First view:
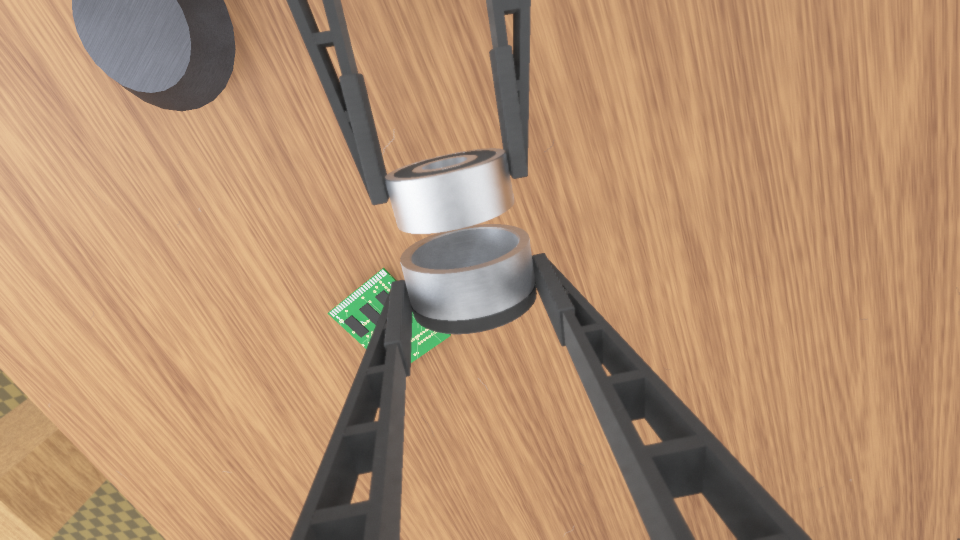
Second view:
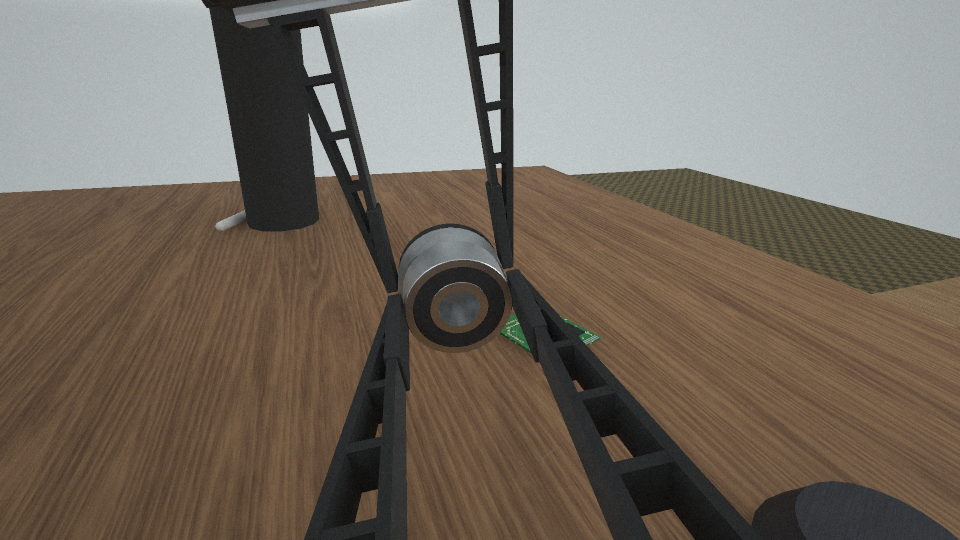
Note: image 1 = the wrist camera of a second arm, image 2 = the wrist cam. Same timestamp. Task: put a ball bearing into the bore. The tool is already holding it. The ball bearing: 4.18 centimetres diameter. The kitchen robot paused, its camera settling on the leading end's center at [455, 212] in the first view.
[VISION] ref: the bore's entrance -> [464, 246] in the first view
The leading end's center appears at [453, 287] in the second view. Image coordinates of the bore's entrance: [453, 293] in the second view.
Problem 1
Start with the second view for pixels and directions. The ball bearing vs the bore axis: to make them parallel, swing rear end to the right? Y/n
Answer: no
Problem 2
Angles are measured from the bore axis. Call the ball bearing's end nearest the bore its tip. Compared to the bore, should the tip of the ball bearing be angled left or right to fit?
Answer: Right.
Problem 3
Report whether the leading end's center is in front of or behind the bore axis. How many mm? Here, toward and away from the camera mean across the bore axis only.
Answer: 12.9 mm in front
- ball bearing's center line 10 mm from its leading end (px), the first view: [449, 184]
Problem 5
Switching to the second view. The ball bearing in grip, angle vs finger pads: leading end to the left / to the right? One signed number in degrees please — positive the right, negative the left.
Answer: -2
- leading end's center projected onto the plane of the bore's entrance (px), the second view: [449, 268]
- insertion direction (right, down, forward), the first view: [0.17, 0.92, 0.37]
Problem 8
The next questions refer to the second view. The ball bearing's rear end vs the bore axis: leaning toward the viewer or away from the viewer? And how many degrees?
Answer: 1° away
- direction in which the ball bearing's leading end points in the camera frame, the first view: [0.20, 0.91, 0.35]
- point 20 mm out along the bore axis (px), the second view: [458, 316]
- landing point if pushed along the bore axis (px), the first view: [464, 258]
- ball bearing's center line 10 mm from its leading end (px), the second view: [457, 299]
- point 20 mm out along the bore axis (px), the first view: [454, 196]
